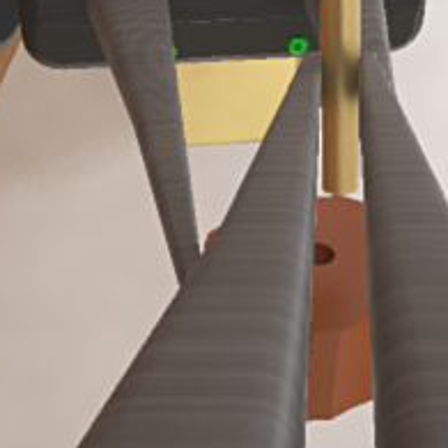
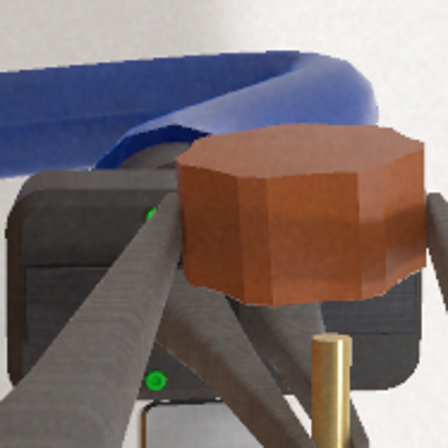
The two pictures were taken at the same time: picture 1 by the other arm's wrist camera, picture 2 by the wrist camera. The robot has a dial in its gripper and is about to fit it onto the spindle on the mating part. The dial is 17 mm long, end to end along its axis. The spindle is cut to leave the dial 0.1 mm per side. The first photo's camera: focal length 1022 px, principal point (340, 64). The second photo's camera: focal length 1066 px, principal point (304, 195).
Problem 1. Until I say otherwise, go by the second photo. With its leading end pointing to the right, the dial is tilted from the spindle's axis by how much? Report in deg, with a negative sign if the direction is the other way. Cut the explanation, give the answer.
2.9
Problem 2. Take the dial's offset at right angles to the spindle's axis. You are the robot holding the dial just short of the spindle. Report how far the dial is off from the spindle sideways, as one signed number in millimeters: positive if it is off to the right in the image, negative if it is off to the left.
-3.8 mm
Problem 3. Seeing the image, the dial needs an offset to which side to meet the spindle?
The right
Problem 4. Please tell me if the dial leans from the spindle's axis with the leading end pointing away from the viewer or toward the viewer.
Away
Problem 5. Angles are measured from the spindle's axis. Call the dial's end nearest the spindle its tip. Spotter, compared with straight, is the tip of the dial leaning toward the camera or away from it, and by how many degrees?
Away from the camera, 11.1°
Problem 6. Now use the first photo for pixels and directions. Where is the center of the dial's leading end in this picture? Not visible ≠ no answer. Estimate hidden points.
(316, 253)
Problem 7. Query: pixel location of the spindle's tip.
(340, 187)
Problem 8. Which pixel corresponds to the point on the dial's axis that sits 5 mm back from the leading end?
(313, 279)
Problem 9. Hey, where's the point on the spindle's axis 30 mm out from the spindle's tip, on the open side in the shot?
(340, 360)
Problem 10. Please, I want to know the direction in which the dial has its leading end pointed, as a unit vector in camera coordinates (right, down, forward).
[0.09, -0.89, -0.44]
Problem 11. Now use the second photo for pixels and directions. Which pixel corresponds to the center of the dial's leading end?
(305, 264)
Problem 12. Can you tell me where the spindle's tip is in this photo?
(331, 337)
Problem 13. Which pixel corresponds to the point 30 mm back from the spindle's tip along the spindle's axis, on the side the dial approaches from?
(333, 127)
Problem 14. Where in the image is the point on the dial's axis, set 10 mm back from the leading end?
(302, 196)
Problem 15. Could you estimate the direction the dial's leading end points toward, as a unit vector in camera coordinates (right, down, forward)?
[0.04, 0.97, 0.26]
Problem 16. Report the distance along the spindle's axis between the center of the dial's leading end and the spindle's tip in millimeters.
10.5 mm
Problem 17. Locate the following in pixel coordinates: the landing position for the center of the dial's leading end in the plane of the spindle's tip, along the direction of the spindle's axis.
(304, 336)
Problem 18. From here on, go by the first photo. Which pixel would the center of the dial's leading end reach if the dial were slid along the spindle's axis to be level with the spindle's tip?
(315, 190)
